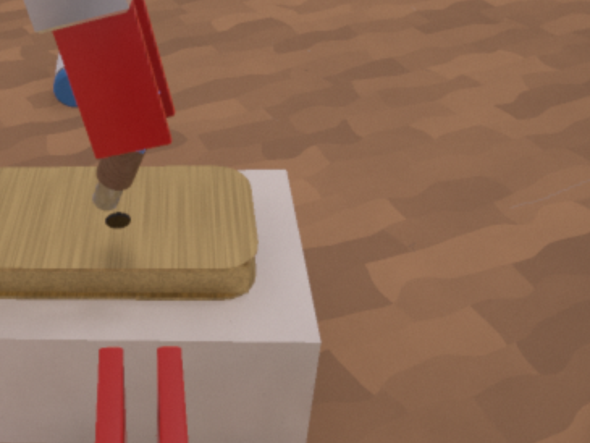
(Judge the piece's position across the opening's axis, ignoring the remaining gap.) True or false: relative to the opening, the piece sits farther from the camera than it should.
False
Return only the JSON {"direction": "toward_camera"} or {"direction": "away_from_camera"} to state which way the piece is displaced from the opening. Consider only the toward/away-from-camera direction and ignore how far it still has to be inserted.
{"direction": "toward_camera"}
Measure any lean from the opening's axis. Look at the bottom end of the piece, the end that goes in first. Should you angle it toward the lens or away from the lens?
toward
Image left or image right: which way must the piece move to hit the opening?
Image right
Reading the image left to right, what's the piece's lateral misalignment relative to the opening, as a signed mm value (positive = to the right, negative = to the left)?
-3.9 mm
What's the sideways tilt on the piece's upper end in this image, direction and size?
Right, 18°
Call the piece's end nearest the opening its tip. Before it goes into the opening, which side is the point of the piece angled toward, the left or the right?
It's angled toward the left.
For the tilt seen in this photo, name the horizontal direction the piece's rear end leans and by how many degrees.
Right, 18°
